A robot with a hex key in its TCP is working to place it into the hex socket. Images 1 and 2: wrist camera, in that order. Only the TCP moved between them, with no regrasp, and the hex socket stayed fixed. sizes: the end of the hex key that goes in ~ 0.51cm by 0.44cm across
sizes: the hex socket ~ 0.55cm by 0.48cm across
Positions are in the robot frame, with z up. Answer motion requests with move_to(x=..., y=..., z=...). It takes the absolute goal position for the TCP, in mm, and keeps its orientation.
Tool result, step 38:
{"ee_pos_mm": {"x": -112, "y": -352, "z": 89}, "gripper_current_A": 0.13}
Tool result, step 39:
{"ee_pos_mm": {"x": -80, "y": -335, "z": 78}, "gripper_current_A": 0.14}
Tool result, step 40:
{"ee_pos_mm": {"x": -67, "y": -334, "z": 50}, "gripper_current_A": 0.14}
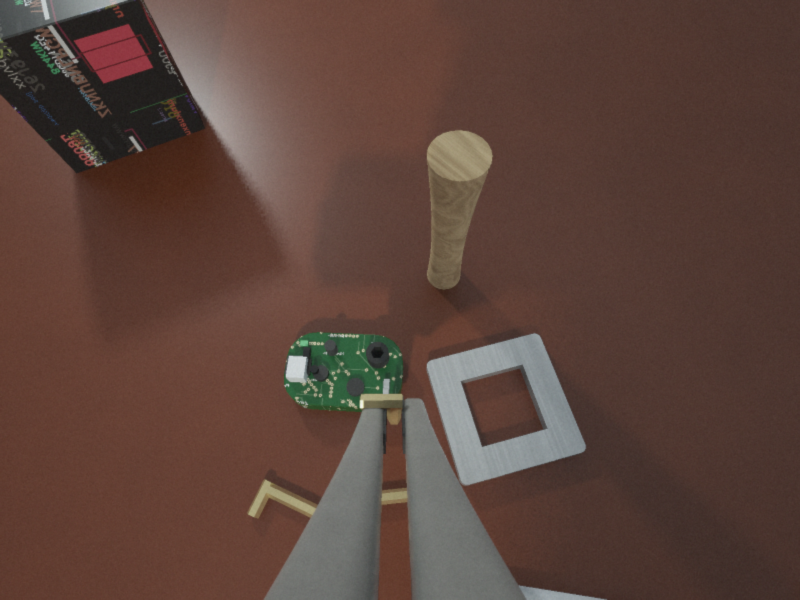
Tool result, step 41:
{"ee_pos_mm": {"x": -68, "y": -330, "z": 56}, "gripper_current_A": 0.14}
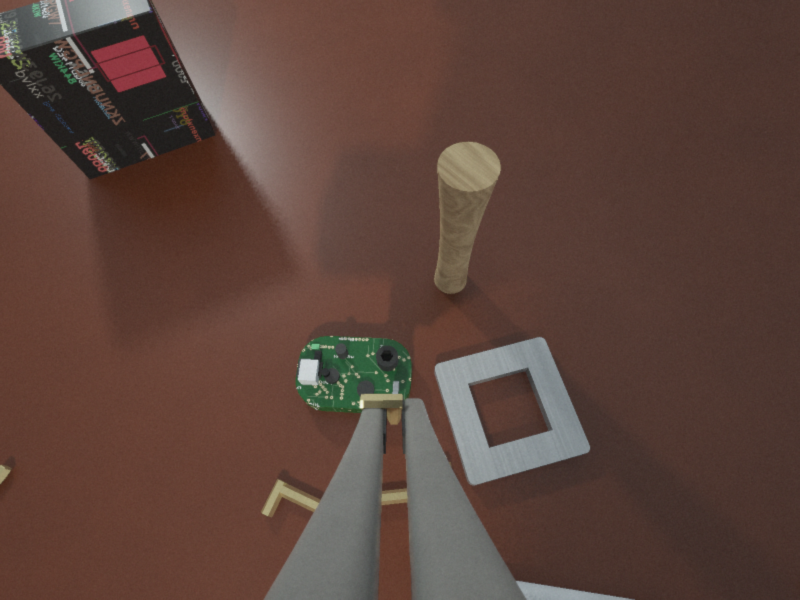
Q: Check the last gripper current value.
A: 0.14 A
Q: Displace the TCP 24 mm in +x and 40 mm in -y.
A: move_to(x=-44, y=-370, z=56)
